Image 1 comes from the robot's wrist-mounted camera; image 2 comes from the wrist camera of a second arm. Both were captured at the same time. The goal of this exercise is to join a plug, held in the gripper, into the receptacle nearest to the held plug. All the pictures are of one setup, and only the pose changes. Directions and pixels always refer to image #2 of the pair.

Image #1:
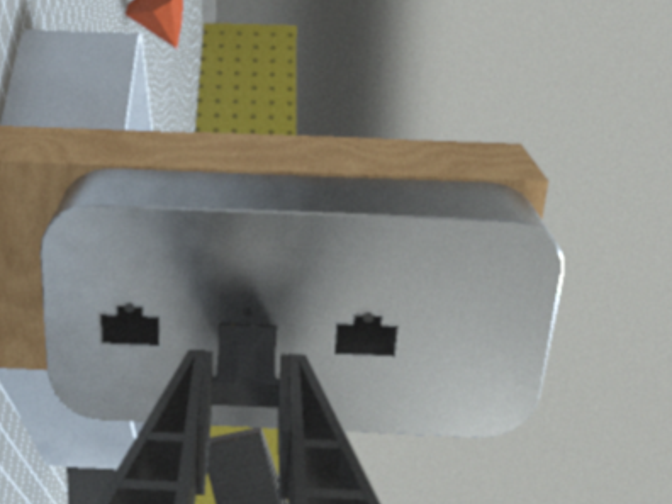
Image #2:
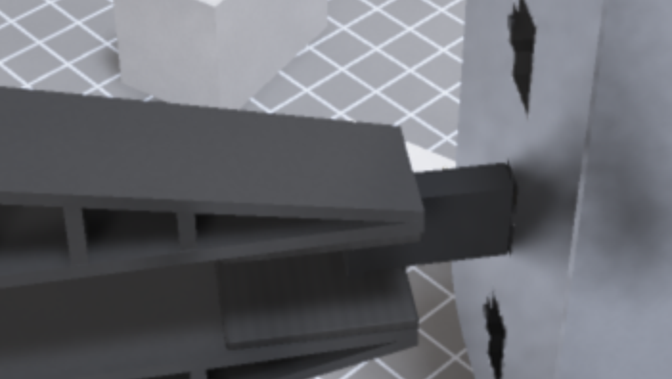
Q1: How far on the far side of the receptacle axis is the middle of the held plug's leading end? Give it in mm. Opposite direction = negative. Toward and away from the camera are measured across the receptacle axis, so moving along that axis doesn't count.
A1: 0.0

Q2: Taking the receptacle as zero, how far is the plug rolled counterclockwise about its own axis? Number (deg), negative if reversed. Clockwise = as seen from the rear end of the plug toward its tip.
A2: 0.0

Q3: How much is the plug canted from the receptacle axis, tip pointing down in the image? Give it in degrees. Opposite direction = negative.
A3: 0.0

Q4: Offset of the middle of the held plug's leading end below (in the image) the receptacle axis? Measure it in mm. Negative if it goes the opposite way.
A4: 0.0

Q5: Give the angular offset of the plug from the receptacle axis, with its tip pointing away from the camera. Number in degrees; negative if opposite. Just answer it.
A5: 0.0
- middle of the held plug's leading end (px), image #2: (508, 208)
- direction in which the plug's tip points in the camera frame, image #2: [0.98, -0.09, 0.18]

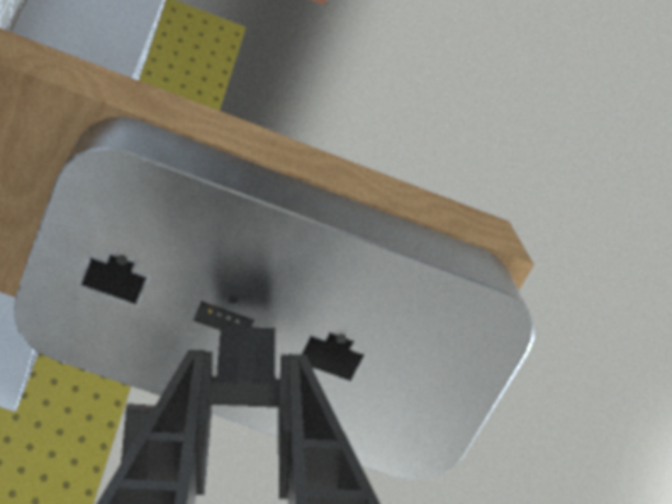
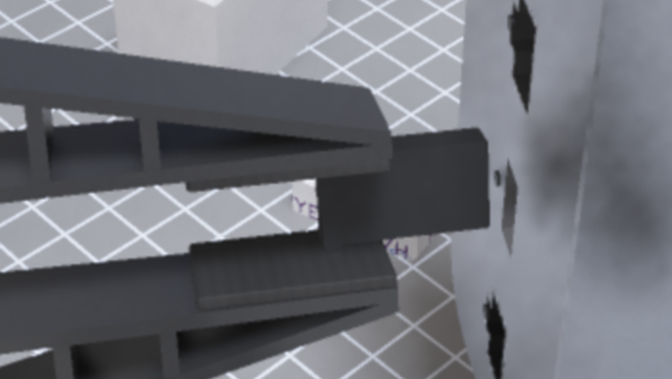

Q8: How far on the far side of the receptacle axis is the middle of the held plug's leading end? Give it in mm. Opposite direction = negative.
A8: -3.3

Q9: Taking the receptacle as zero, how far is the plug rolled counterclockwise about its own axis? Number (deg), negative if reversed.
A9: 19.9

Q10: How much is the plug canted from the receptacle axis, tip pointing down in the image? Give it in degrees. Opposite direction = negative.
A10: 0.0

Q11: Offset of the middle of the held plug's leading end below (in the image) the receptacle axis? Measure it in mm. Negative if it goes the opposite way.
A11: -4.0

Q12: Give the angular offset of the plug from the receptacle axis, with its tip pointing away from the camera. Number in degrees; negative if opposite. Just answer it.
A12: 0.0
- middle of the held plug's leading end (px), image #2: (485, 177)
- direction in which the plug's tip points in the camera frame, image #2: [0.98, -0.09, 0.18]
